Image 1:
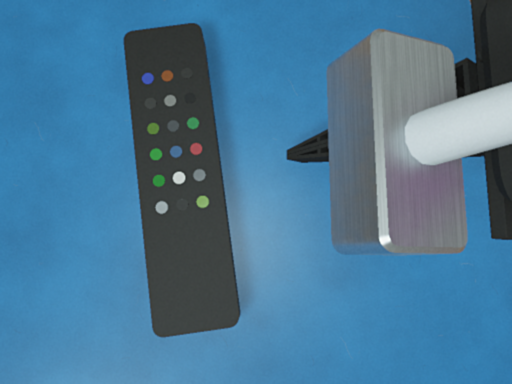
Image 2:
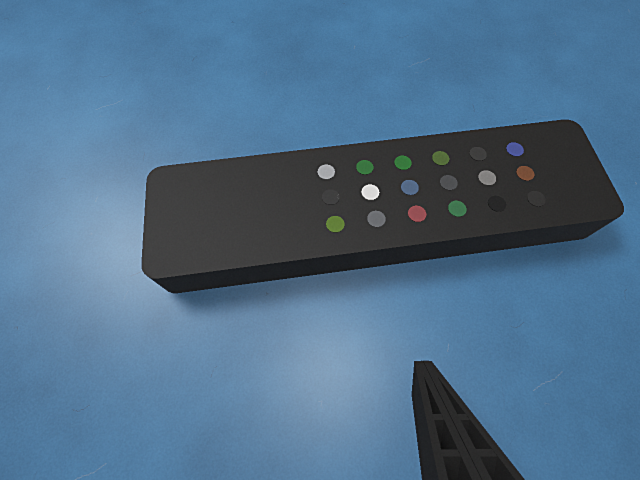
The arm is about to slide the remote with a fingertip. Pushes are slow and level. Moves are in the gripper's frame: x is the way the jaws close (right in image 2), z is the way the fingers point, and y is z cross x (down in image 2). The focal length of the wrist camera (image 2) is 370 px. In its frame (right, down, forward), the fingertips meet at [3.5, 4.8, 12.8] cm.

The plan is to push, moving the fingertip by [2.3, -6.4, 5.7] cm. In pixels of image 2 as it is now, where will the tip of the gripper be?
[451, 169]

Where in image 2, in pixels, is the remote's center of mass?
[376, 203]

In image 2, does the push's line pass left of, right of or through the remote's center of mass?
Right of it

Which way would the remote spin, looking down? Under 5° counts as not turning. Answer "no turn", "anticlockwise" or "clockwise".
anticlockwise
